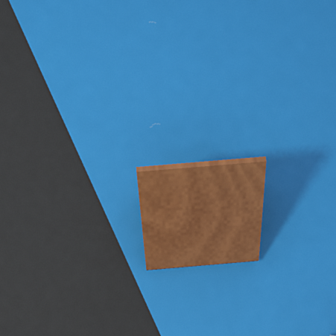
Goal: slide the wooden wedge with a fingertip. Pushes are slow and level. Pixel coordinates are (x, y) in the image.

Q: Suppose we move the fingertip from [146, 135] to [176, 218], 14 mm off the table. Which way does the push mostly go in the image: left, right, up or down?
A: down

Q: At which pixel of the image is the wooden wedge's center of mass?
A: [199, 208]

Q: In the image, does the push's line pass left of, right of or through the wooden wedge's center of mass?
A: Left of it

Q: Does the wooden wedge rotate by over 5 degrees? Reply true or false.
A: true
